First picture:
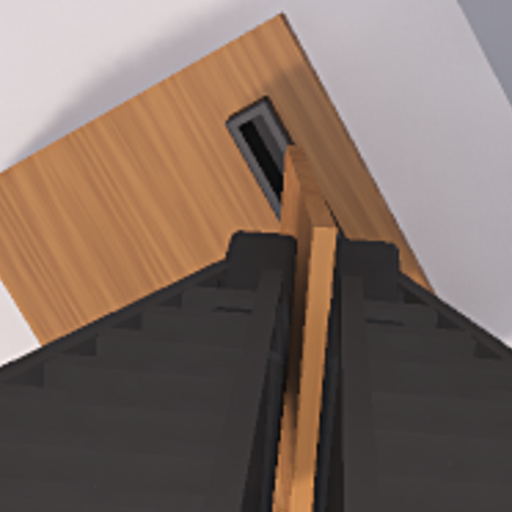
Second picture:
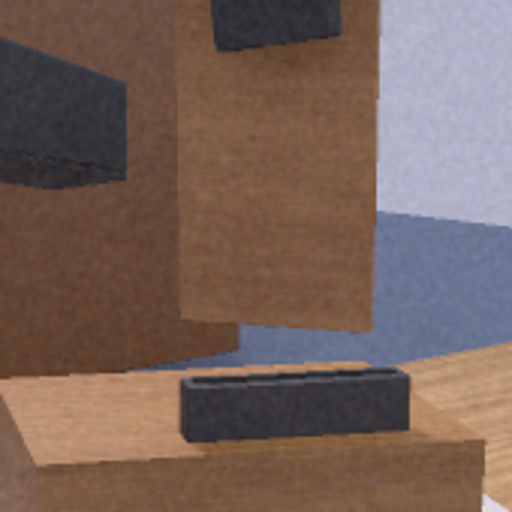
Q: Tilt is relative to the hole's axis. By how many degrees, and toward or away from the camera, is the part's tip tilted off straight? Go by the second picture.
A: 3 degrees, away from the camera.
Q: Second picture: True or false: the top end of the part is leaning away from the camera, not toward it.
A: False
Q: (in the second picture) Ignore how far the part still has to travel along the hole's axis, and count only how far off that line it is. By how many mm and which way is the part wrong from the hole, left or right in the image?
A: 3.7 mm left
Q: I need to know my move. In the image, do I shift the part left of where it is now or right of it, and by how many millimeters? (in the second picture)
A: Right of it, 3.7 mm
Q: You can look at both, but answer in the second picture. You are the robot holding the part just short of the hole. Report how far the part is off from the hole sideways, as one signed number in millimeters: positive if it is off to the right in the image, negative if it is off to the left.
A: -3.7 mm
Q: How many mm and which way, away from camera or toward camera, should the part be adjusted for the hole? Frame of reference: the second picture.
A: 3.7 mm toward the camera.
